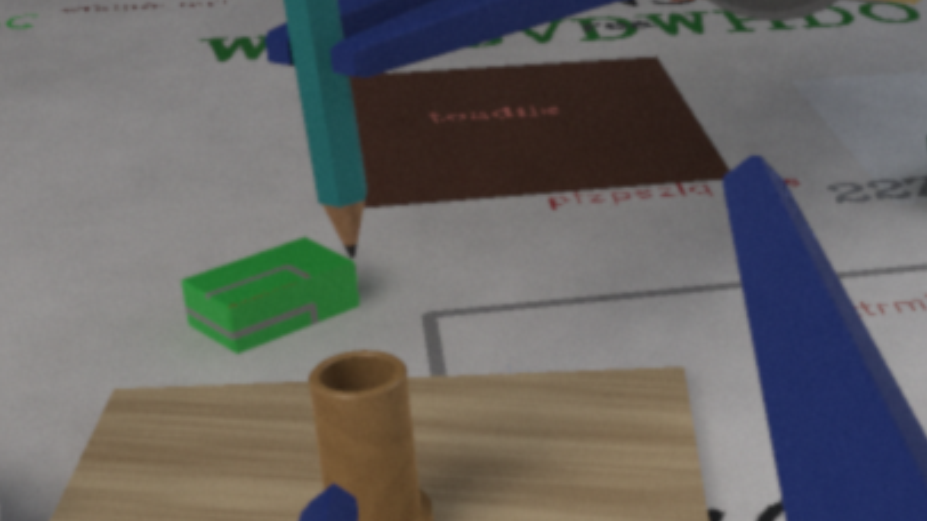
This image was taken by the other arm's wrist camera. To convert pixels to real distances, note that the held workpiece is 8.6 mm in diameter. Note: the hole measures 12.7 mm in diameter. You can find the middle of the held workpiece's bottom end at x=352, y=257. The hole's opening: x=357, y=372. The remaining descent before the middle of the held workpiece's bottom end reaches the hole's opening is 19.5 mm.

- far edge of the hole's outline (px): x=355, y=354
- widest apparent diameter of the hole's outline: 76 px
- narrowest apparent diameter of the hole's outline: 36 px
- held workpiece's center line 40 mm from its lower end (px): x=314, y=24
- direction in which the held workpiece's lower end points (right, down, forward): [0.02, 0.86, 0.51]
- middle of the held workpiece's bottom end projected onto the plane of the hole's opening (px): x=364, y=358
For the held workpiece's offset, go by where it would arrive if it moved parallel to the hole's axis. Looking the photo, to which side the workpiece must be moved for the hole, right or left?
Left
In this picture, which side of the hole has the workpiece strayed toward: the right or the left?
It has strayed toward the right.
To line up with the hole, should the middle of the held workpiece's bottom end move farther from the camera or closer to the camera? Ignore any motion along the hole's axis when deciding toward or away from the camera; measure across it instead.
closer
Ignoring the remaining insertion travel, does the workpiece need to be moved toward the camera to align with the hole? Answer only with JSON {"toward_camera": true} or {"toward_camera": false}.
{"toward_camera": true}
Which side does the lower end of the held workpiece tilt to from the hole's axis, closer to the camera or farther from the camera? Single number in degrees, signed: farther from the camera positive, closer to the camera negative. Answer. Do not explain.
1
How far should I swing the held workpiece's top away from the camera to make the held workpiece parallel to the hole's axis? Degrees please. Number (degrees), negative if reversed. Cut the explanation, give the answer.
1
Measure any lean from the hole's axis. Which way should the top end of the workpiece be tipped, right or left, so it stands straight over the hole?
It should be tipped right.
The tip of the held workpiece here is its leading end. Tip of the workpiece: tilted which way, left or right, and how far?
2° to the right
